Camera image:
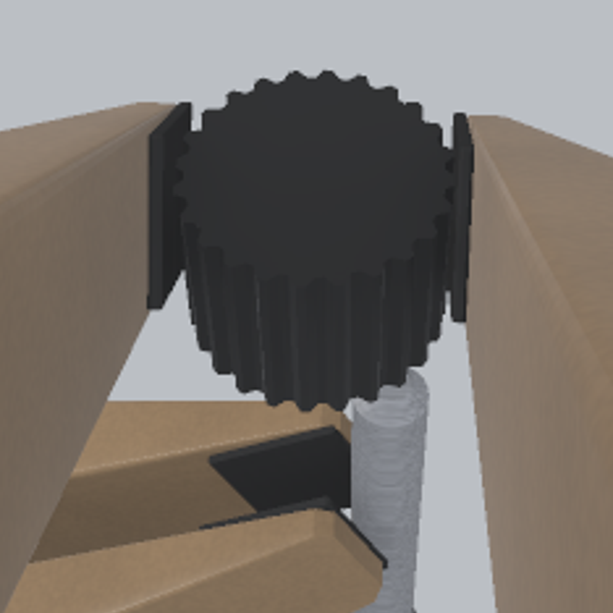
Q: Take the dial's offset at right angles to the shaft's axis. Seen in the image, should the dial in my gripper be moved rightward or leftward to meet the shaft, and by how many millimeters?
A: Rightward, 7.5 mm
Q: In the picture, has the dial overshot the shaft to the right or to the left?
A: It has overshot to the left.
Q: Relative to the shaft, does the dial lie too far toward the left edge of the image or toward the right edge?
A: It lies too far toward the left edge.
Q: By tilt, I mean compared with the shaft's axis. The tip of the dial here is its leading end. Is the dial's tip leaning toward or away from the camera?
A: It's leaning away from the camera.
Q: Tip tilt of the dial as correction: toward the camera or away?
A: As correction, the tip should be tilted 3.5° toward the camera.
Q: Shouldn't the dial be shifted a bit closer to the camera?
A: Yes
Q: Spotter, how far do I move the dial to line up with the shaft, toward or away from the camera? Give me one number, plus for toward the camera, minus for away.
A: +0.9 mm
